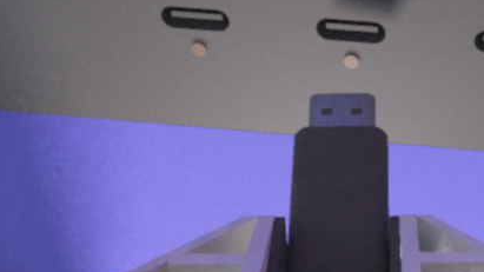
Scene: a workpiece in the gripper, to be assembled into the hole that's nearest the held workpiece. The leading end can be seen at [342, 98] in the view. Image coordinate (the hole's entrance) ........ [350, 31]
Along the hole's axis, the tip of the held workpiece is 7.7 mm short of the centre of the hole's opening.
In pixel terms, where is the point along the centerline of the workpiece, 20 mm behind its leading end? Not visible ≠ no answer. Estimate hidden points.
[339, 226]

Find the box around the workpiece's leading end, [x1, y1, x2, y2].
[309, 91, 375, 106]

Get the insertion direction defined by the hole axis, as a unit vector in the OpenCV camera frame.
[0.11, -0.72, 0.69]

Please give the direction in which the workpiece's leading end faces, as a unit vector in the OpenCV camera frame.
[-0.02, -0.83, 0.56]

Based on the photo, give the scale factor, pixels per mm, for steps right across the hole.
7.9

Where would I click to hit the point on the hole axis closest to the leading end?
[341, 65]

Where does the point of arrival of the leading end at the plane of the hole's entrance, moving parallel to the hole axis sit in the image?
[351, 64]

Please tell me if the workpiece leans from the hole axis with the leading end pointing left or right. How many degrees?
Left, 10 degrees

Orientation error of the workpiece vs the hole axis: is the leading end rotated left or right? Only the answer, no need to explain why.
Left

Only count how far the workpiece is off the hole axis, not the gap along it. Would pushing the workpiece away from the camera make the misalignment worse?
Yes

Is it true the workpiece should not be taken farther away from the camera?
Yes

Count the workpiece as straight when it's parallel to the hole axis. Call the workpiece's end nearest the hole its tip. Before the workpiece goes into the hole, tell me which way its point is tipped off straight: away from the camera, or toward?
Toward

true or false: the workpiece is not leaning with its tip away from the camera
true

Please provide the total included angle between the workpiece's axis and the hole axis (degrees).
12 degrees
